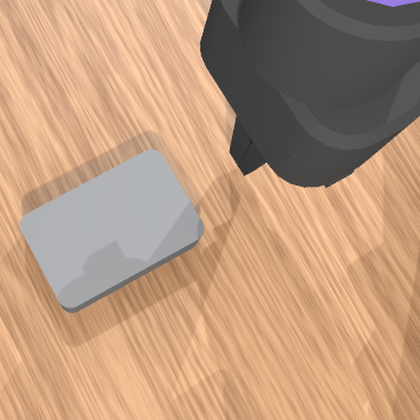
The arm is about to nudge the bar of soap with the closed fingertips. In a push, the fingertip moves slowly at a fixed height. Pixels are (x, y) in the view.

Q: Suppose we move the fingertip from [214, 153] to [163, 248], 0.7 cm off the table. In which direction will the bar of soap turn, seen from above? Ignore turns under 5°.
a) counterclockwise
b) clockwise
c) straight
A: b
